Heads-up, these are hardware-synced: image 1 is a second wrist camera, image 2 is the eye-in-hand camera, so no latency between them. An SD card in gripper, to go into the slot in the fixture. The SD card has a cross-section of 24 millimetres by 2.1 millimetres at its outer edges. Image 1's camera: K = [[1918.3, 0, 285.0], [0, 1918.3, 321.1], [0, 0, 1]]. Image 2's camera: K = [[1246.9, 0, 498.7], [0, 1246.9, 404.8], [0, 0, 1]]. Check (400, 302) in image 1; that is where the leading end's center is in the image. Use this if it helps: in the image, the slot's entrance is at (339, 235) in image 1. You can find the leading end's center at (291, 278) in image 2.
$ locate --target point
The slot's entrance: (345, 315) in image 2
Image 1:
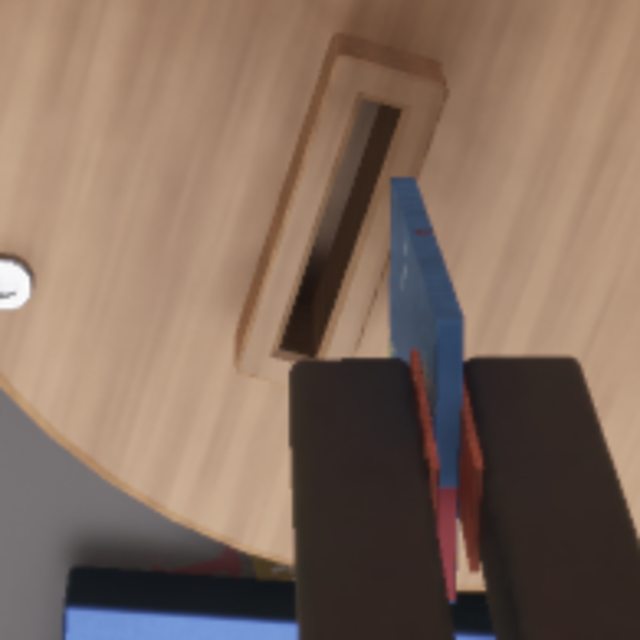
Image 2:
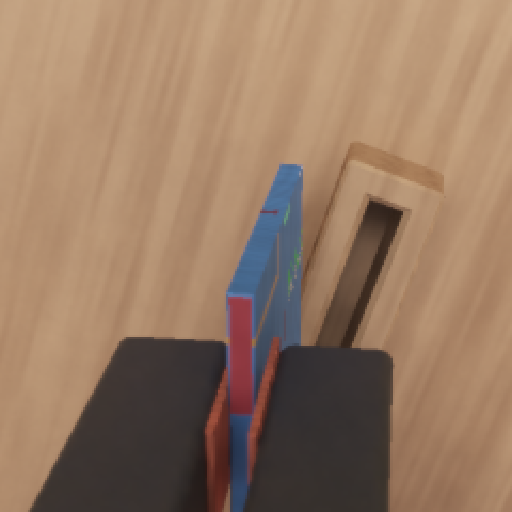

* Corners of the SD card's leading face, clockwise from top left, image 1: (390, 176), (414, 176), (409, 420), (387, 421)
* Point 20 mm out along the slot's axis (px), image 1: (351, 327)
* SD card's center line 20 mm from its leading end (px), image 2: (263, 366)
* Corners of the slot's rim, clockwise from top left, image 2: (369, 201), (403, 214), (323, 420), (290, 410)
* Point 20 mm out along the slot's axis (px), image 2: (333, 400)
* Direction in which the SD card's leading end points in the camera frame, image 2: [-0.03, -0.47, 0.88]
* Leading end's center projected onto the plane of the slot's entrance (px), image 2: (294, 266)
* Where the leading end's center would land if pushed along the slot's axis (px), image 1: (397, 287)

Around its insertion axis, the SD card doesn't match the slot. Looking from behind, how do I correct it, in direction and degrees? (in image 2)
Clockwise by 17°

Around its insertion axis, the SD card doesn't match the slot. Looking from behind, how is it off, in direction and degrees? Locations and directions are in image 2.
Counter-clockwise by 17°

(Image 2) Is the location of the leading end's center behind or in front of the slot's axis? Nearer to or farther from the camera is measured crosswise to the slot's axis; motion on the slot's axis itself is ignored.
In front

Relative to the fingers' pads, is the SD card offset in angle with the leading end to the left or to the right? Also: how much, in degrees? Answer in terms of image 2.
2° right

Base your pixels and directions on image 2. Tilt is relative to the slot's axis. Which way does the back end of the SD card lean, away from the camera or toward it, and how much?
Away from the camera, 2 degrees.

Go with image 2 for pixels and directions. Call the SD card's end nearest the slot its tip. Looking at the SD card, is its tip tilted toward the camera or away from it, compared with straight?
toward

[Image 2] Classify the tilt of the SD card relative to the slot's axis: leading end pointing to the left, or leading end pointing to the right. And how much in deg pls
1° right

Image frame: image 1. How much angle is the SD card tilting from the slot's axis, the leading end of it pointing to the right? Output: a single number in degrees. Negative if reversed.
-2
